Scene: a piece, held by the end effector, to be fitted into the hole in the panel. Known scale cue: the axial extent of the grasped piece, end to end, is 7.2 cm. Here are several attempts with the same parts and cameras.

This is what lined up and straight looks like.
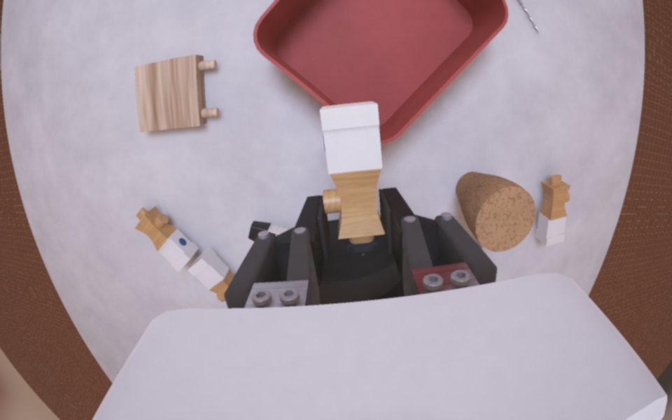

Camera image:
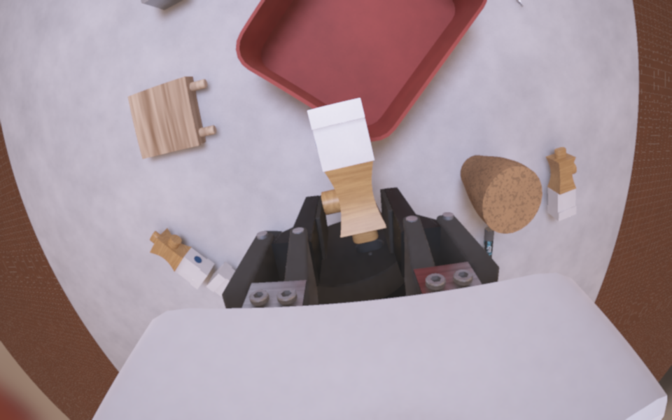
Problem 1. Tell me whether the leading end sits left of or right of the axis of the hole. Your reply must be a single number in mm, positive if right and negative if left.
-0.8

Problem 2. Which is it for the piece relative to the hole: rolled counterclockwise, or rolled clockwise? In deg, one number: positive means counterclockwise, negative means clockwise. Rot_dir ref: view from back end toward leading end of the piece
0

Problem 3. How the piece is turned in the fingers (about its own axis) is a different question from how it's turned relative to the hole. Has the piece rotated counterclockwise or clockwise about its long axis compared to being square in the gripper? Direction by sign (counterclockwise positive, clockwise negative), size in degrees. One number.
-1

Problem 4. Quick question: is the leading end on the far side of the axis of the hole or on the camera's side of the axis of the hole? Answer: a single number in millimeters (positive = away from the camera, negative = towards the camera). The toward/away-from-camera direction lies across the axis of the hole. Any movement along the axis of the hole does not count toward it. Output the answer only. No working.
-3.1
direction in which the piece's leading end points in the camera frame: [0.23, 0.94, 0.24]

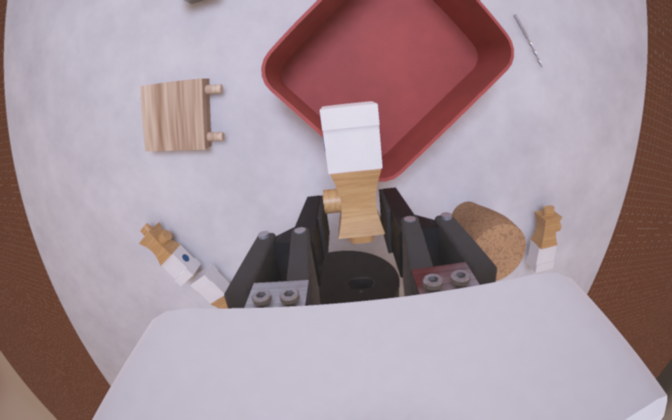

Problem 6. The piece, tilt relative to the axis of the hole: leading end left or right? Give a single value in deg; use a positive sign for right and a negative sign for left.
+2

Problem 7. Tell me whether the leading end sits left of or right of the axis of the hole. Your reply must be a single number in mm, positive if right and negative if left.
+1.8

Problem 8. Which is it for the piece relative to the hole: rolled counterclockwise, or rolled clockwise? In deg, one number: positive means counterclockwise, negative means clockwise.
0

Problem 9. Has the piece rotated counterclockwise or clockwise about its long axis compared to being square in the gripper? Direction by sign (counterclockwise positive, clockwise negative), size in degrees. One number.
0

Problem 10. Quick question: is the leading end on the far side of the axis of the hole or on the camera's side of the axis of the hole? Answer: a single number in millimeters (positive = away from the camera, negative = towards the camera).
-0.7
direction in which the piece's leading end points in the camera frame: [0.12, 0.91, 0.39]

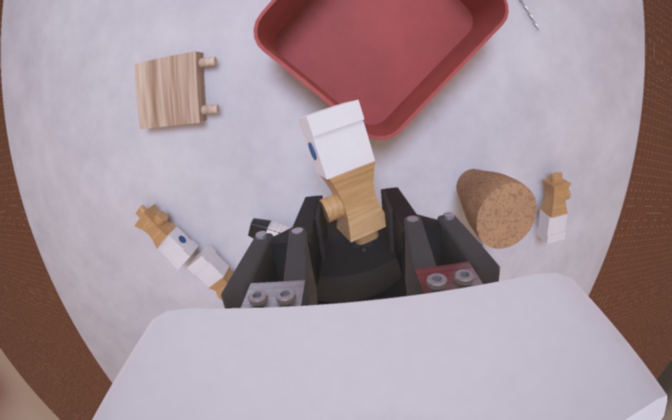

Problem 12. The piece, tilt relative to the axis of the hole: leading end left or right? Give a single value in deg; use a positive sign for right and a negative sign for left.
+11

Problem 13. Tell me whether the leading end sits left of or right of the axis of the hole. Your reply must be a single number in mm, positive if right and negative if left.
+2.5

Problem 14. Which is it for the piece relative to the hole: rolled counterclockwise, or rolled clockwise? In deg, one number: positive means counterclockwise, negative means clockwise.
+19

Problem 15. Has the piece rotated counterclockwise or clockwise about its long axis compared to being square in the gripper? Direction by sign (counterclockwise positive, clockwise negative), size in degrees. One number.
+19

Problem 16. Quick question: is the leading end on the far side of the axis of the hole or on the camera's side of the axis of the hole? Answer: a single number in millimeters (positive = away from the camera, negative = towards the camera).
-0.3
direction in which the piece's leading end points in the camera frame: [0.30, 0.89, 0.35]

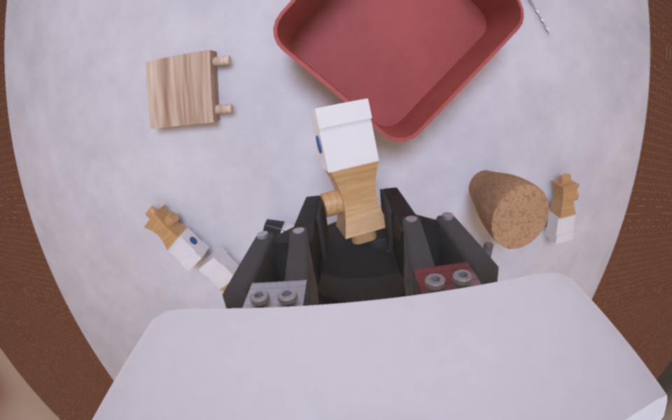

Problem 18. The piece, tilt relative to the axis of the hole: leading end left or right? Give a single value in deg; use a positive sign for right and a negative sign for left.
+6

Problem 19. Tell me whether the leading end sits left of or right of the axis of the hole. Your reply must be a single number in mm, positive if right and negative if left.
-11.9

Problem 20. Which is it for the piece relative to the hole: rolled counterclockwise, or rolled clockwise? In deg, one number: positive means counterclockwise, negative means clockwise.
+14

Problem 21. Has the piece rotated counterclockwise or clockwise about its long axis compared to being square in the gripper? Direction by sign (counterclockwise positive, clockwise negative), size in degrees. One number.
+13

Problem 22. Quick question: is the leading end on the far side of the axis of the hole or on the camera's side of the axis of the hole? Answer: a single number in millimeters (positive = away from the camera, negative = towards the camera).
-2.2
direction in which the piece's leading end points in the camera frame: [0.21, 0.94, 0.28]
